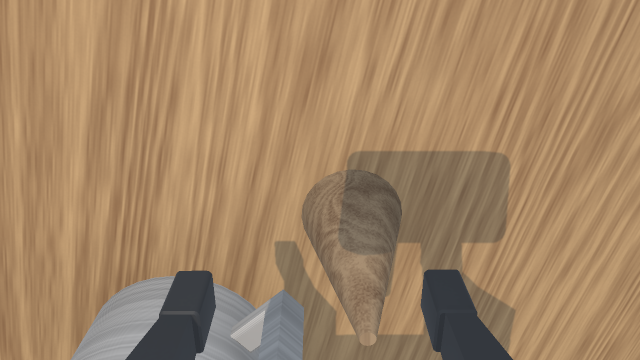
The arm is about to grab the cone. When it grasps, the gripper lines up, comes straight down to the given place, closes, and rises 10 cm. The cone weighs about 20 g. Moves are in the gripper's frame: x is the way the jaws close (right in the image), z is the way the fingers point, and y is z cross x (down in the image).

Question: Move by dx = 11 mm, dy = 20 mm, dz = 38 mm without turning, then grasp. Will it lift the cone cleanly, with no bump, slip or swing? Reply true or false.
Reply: true
